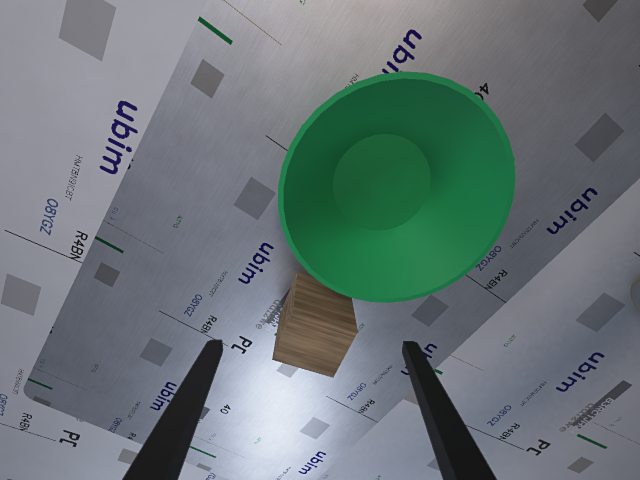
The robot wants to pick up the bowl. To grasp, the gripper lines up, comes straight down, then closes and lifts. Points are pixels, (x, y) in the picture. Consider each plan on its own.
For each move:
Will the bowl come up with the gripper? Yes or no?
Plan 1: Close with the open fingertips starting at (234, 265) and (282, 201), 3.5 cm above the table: No
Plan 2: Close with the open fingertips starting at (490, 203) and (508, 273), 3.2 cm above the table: No
